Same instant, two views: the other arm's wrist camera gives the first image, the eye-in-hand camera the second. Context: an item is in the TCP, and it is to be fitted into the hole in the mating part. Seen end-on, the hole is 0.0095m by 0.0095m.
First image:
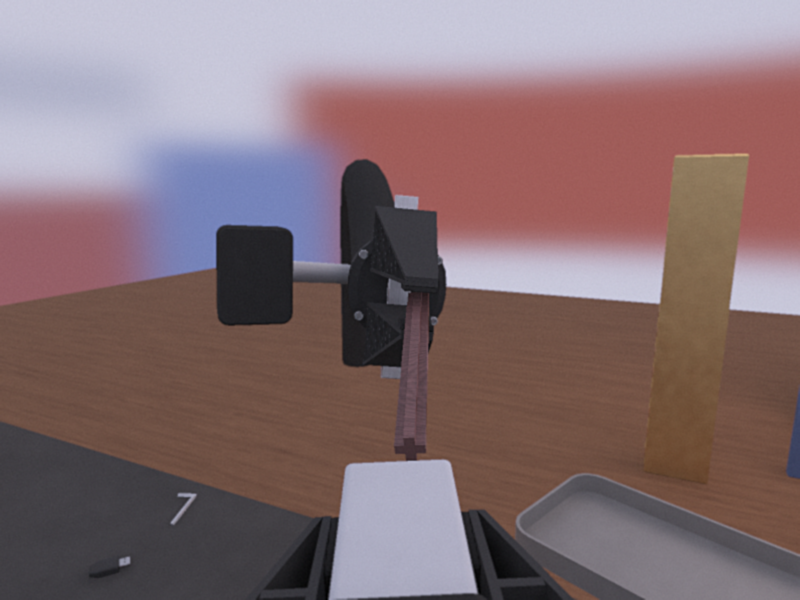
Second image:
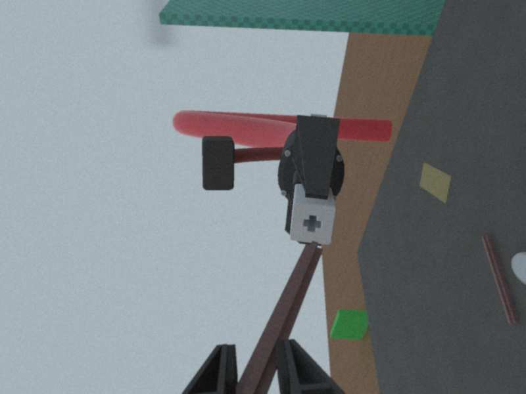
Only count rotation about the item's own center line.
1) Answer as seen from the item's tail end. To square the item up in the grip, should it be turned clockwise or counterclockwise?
counterclockwise
